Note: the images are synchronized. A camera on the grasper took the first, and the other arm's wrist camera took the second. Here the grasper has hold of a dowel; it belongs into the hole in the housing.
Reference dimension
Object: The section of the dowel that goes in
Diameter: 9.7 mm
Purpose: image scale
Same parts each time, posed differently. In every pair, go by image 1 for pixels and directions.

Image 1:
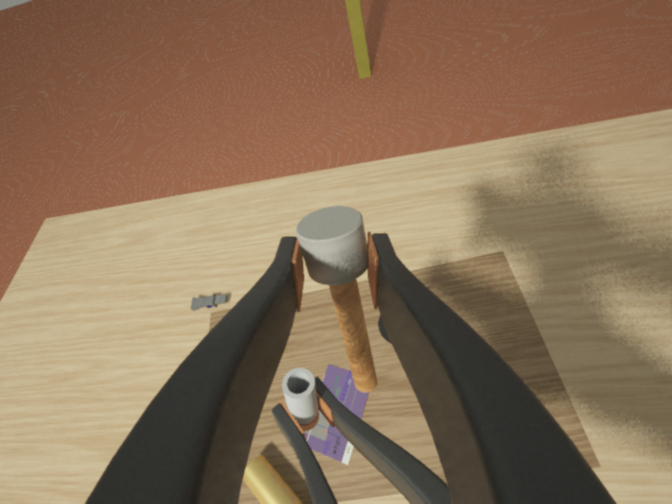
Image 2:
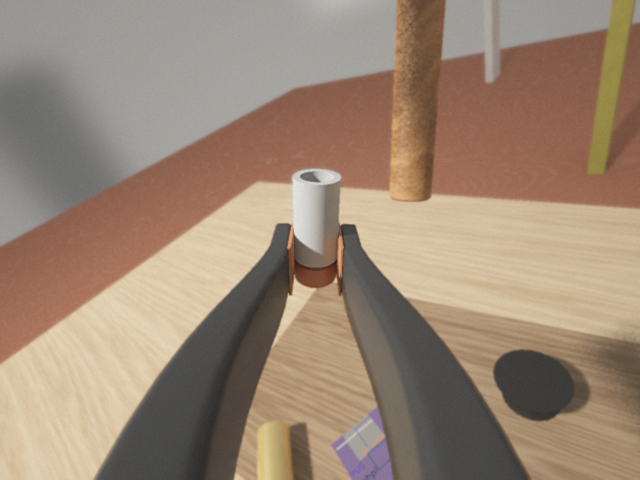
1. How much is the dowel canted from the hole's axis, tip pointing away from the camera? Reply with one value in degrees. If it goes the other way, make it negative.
-9
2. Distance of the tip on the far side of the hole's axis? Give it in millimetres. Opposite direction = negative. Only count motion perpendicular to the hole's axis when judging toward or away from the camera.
-3.1
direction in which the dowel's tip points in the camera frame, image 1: [0.19, 0.81, 0.55]

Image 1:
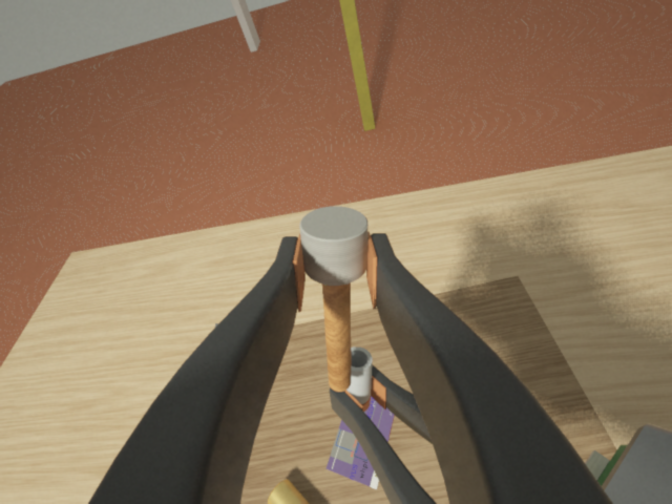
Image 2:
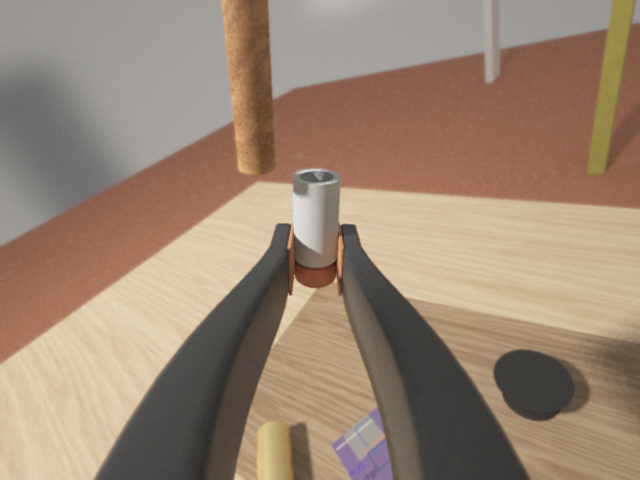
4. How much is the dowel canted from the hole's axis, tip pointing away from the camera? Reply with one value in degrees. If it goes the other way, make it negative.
0
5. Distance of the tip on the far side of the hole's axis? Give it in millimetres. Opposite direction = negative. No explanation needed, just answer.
-15.2
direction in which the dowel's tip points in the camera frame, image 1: [0.03, 0.82, 0.58]
